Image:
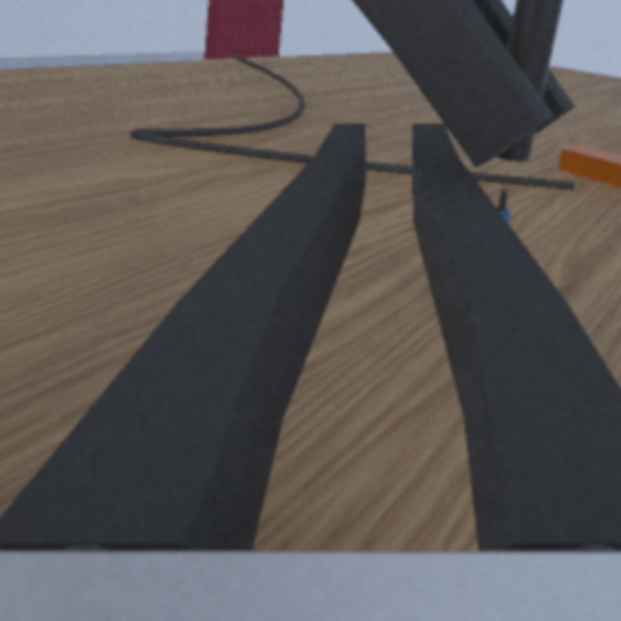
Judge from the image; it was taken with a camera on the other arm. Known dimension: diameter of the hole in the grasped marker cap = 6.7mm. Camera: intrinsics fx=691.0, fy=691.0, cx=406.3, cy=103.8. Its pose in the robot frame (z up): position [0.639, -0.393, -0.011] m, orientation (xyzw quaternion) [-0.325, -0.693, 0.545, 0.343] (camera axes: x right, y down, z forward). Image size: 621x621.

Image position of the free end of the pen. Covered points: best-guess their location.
[504, 189]
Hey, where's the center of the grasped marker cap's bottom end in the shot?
[507, 155]
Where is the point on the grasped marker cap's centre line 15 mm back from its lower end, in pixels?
[522, 80]
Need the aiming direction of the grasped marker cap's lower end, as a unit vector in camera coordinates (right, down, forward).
[-0.17, 0.97, 0.19]
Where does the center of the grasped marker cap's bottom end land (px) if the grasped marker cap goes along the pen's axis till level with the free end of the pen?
[485, 299]
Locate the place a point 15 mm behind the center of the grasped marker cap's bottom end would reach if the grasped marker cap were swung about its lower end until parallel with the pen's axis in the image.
[518, 79]
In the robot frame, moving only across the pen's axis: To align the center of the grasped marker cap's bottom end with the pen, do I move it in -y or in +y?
-y
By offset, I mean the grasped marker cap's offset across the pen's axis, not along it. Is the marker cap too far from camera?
No
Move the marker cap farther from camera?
Yes
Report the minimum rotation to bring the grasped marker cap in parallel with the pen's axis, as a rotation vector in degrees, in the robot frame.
[3, 0, 0]
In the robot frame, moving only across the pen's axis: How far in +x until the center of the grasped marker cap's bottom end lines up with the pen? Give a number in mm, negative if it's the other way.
-76.4
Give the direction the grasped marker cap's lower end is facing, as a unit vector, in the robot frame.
[0.01, -0.06, -1.00]
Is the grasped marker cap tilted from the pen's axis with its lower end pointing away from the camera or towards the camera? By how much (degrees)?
1° away
